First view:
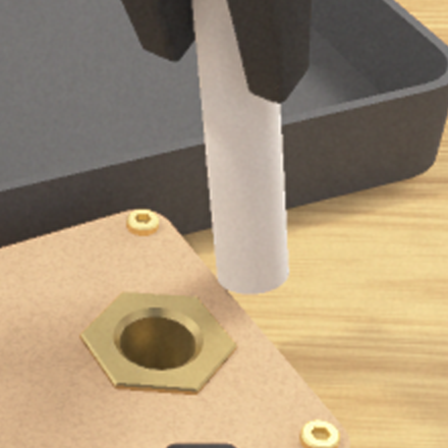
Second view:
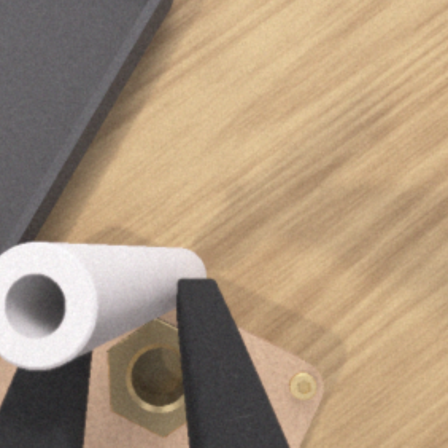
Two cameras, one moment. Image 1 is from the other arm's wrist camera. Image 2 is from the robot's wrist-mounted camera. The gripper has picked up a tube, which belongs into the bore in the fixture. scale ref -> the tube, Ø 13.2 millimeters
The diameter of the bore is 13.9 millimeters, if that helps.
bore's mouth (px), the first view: (158, 338)
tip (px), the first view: (252, 273)
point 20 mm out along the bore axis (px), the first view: (166, 255)
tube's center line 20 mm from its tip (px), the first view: (246, 183)
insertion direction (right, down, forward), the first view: [0.04, 0.74, 0.67]
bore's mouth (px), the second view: (159, 377)
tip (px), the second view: (178, 275)
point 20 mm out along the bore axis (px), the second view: (162, 394)
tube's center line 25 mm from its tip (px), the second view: (160, 279)
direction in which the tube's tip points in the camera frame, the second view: [0.20, 0.08, 0.98]
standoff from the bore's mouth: 1.5 mm
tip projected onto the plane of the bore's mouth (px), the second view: (178, 275)
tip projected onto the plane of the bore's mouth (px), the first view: (251, 279)
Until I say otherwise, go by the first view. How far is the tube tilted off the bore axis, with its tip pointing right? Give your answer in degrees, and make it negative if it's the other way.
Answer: 10
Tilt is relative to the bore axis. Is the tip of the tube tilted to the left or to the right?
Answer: The tip is tilted to the right.
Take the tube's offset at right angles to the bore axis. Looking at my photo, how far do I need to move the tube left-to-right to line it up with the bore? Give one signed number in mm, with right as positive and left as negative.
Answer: -15.6 mm
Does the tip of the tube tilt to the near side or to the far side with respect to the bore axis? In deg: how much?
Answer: 6° to the near side
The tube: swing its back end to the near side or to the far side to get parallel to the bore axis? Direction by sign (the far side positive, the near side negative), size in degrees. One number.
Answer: -6
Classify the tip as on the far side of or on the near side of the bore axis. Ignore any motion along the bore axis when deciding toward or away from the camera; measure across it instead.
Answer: far side
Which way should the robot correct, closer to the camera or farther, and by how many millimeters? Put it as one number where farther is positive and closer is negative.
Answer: -19.1 mm
